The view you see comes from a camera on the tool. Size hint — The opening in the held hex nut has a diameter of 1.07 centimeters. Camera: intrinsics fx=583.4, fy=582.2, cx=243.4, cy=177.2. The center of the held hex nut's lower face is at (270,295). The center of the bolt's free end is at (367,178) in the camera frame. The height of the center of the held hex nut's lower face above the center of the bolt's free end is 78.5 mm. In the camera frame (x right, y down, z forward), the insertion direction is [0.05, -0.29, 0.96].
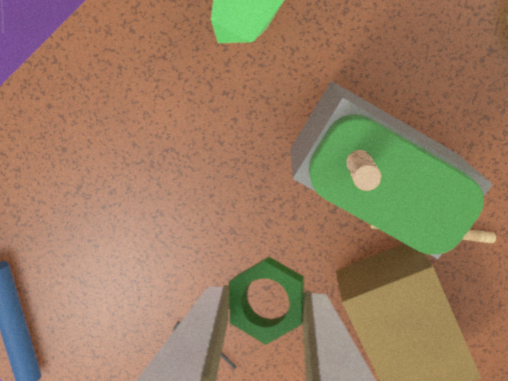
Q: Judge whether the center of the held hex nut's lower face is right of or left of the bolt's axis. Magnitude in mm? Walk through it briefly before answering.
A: Leading end at (270,295), bolt at (367,178)
Gap along the axis ≈ 78.5 mm
Pushed straight on, it lands at (272,190)
Its miss has a component of 95.6 px left
Scale that way ≈ 2.8 px/mm
Offset = 95.6 / 2.8 = 34.1 mm
=> left, 34.1 mm
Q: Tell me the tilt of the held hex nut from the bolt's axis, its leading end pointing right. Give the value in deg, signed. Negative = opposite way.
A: +3
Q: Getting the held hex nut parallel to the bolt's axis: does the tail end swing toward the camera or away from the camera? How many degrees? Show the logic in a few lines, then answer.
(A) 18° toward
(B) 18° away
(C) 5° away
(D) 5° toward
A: Leading end at (270,295)
10 mm back along its center line: (263,304)
If it were straight, that would be at (269,317)
The difference has a component of 13.0 px toward the camera
At about 4.14 px/mm, that's 13.0 / 4.14 = 3.1 mm
Its tail end leans asin(3.1 / 10) = 18° that way, so its leading end points away from the camera
=> B
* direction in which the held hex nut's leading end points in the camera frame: [0.18, 0.00, 0.98]
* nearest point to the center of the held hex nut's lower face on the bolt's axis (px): (418,278)
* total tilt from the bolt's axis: 19°
